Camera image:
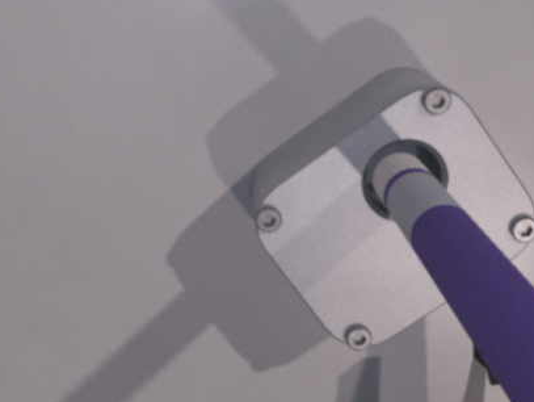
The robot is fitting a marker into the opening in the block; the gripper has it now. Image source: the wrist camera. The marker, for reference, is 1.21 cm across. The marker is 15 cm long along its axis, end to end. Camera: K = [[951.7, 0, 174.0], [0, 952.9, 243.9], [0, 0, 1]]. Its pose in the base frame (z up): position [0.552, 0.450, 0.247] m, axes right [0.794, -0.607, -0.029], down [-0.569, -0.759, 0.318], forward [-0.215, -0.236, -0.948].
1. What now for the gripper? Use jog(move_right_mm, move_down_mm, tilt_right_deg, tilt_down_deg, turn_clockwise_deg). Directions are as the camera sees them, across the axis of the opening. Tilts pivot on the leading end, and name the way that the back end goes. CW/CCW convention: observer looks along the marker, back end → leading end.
jog(1.6, 1.0, 0, 0, 0)
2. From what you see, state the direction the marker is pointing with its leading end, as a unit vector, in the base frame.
[0.00, 0.01, -1.00]
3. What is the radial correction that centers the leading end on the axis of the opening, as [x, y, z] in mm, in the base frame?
[0.7, -1.8, 0.0]
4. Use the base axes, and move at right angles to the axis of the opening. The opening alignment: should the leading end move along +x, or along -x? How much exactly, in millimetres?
+x, 0.7 mm
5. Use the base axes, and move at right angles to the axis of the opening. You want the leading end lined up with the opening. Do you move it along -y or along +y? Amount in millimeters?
-y, 1.8 mm
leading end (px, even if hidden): (398, 177)
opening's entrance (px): (404, 181)
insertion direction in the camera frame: [0.03, -0.32, 0.95]
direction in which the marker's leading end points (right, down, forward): [0.03, -0.32, 0.95]
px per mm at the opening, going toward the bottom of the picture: 4.2
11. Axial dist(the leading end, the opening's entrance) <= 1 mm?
yes
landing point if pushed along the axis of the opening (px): (398, 177)
